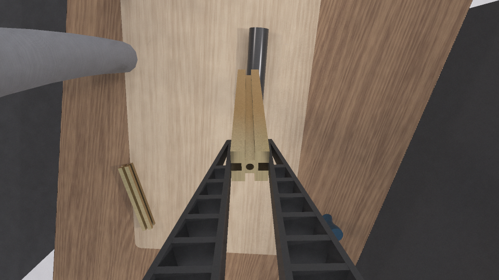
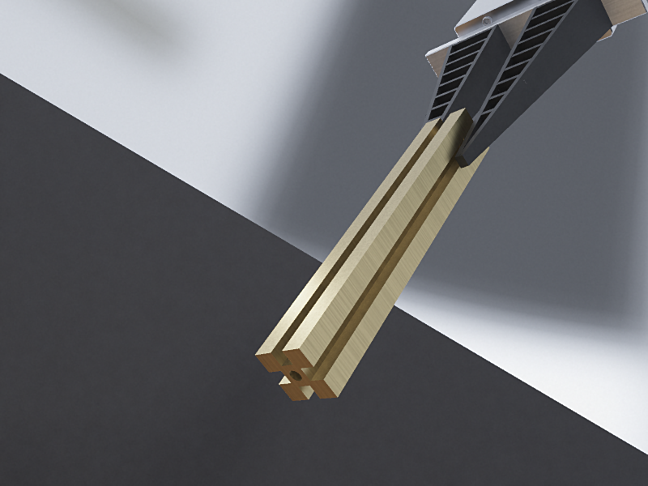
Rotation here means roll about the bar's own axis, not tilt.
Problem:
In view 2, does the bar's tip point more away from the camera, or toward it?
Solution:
toward
